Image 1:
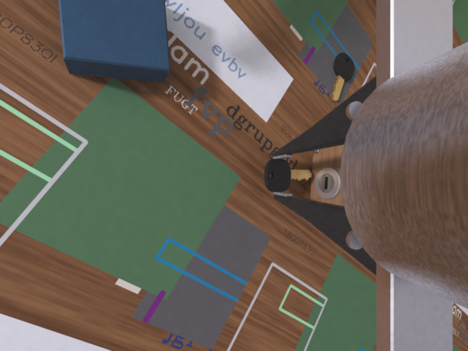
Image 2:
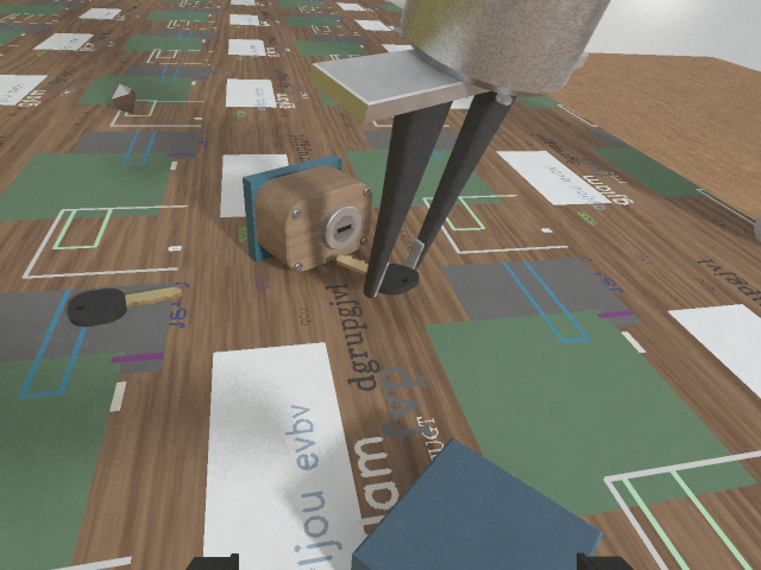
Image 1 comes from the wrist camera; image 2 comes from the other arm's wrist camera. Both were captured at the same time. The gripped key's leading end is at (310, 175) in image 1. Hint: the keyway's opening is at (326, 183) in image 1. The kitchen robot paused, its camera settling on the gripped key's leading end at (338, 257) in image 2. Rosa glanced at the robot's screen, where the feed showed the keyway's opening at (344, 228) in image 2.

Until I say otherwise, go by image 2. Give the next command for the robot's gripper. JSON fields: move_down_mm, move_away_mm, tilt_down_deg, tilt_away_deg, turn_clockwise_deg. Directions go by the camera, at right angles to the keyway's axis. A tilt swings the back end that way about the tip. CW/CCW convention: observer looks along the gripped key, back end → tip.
{"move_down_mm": -13.7, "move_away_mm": -5.0, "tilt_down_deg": 9, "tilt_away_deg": 2, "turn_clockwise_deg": 0}
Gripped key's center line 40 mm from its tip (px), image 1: (273, 175)
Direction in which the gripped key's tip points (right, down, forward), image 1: [0.82, 0.00, 0.58]
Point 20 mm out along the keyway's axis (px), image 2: (370, 245)
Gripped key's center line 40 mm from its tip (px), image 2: (398, 281)
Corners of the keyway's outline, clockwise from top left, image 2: (337, 228), (351, 223), (351, 228), (337, 233)
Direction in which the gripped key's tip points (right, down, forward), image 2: [-0.74, -0.31, 0.60]
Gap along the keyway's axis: 3.1 mm
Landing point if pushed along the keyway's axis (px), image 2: (335, 254)
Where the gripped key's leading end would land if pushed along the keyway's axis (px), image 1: (313, 175)
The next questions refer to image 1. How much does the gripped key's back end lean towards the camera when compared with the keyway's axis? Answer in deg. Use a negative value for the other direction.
8
